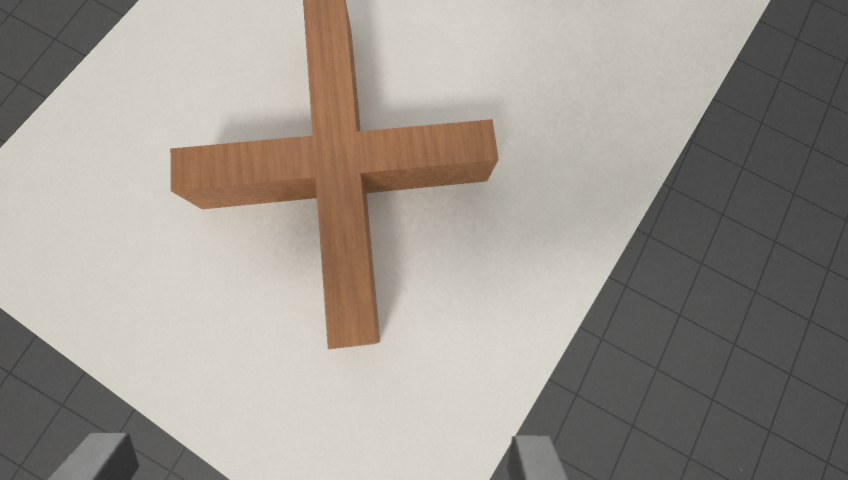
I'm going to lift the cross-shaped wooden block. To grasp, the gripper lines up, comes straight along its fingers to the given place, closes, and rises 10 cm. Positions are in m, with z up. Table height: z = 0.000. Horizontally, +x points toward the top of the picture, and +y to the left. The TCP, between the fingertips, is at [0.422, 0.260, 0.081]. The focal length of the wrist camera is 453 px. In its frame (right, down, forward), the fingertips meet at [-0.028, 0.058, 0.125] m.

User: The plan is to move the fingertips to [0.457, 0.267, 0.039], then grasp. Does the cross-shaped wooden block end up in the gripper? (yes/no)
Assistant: no
